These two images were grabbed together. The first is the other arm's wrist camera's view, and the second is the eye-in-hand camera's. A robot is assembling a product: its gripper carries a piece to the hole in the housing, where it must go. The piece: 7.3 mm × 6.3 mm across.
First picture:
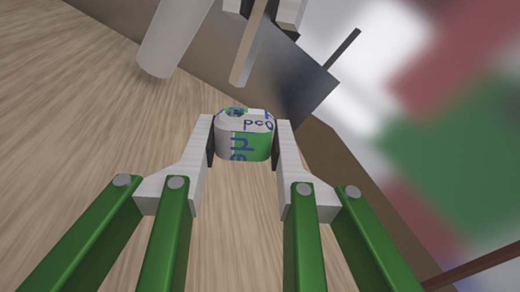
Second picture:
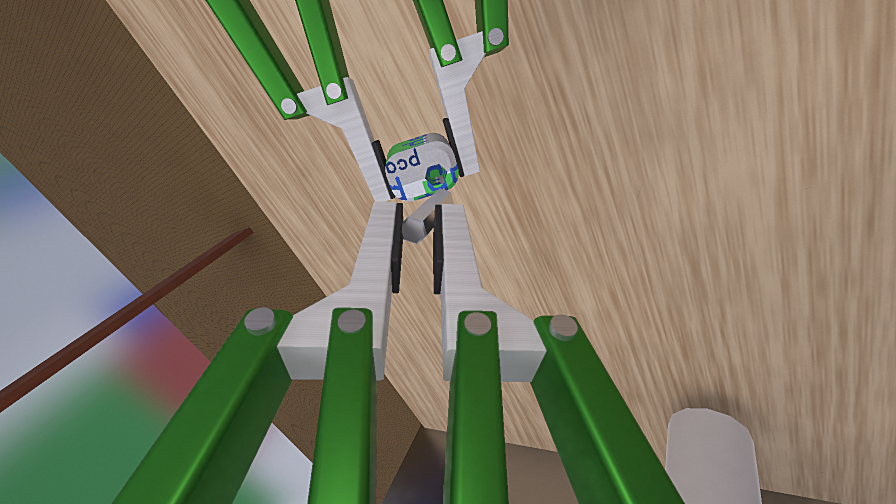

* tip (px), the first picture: (236,83)
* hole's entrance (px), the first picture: (234,112)
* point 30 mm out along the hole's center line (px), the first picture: (237,27)
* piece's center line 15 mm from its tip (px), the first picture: (249,46)
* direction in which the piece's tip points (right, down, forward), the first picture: [-0.36, 0.64, 0.68]
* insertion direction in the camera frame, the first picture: [-0.08, 0.82, 0.57]
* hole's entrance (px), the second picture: (436,175)
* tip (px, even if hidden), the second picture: (443,199)
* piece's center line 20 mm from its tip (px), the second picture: (425,217)
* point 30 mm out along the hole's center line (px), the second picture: (445,209)
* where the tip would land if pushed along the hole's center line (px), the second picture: (440,188)
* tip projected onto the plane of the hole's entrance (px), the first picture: (235,107)
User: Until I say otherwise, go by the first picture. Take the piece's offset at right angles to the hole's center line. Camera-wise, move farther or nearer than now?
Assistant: Nearer
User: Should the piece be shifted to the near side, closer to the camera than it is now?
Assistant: Yes
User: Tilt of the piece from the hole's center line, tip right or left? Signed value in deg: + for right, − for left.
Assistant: -16
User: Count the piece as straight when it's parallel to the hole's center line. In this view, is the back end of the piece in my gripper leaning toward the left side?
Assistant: No
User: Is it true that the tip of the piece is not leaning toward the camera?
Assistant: Yes
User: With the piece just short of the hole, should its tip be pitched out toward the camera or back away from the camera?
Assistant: Out toward the camera
